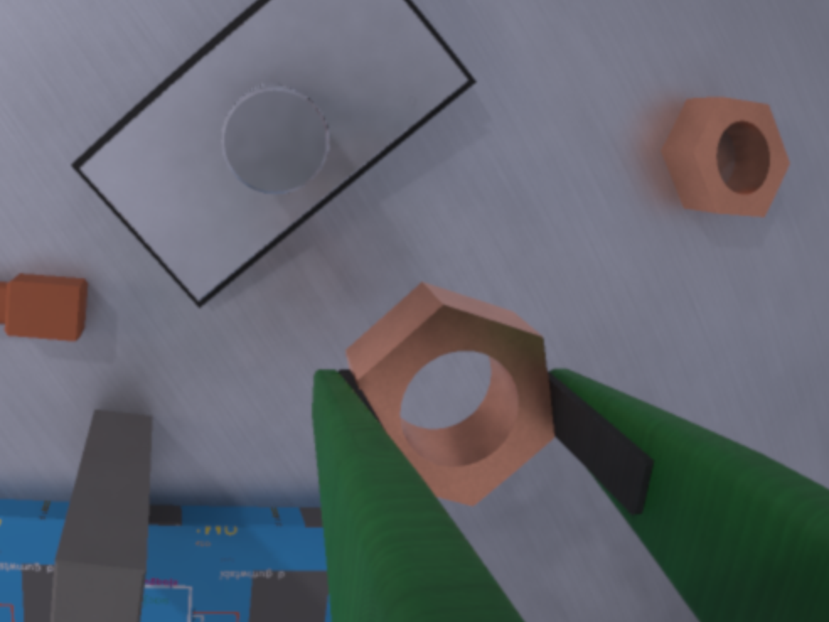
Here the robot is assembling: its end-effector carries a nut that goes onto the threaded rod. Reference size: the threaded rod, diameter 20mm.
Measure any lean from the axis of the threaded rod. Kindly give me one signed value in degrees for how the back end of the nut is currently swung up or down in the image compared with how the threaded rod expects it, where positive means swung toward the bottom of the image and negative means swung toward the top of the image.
-2°

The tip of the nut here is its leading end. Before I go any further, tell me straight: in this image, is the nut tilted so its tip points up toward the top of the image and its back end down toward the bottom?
No

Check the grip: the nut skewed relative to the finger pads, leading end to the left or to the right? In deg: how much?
4 deg right

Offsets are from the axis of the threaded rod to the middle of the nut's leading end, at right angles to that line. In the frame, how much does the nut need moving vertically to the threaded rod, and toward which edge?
41.3 mm, toward the top edge

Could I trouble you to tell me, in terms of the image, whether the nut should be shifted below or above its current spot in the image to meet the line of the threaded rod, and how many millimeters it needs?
Above, 41.3 mm

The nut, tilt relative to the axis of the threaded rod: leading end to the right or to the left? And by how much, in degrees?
2 deg left

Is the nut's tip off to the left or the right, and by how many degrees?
The left, 2°
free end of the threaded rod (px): (275, 141)
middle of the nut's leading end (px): (438, 377)
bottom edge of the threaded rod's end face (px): (274, 191)
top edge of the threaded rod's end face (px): (276, 90)
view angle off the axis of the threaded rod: 5 deg

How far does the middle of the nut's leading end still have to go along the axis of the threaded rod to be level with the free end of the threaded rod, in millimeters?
Can't tell exactly when looking along the axis: probably 1 to 17 mm. A side view would settle it.
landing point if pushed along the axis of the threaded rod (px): (432, 367)
